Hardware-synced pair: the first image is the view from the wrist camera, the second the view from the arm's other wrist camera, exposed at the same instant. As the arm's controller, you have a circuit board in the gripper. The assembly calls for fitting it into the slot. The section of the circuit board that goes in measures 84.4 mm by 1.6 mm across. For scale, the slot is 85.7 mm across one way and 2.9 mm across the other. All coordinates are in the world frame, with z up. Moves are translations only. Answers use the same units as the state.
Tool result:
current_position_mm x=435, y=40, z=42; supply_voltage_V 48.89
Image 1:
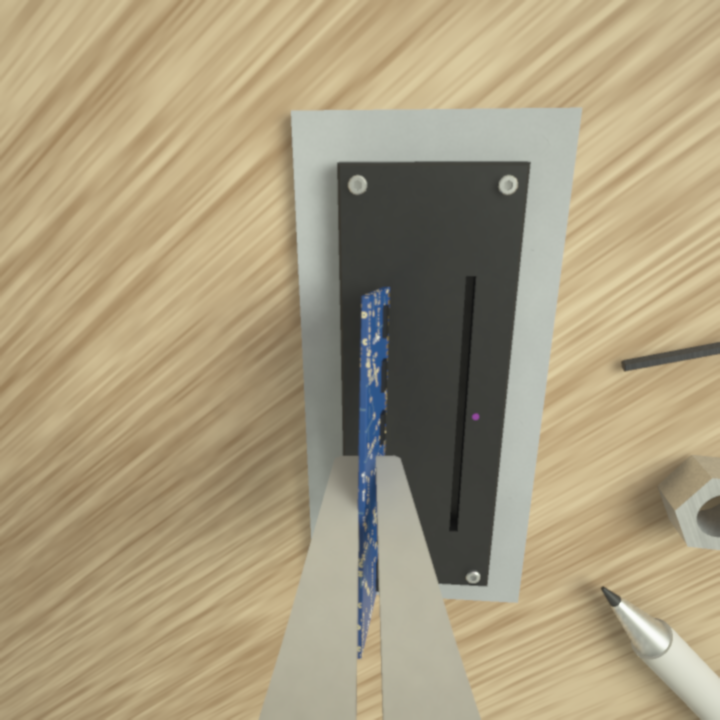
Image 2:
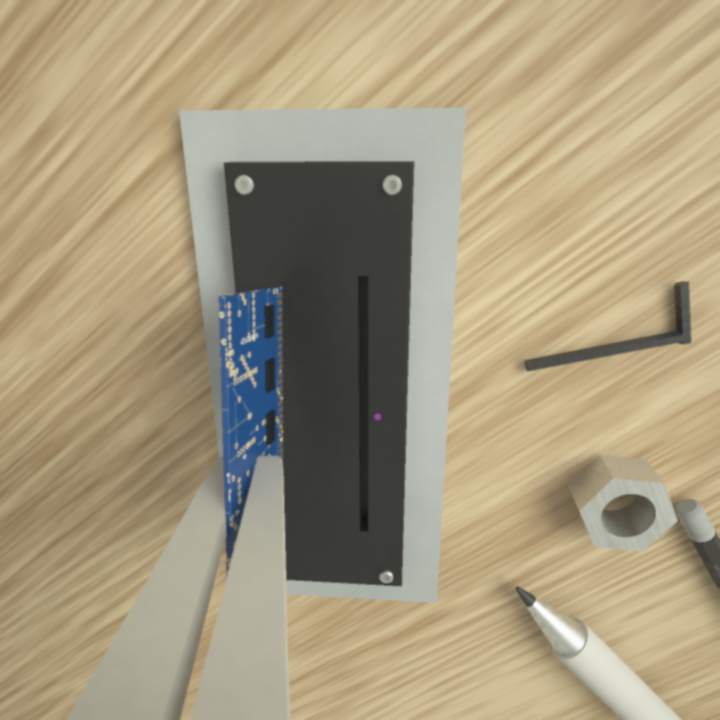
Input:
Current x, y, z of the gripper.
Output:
x=435, y=40, z=42

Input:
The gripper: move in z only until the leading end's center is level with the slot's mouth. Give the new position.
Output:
x=435, y=40, z=31

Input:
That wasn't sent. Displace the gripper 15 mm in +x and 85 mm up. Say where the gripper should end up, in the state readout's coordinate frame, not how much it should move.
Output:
x=450, y=40, z=127
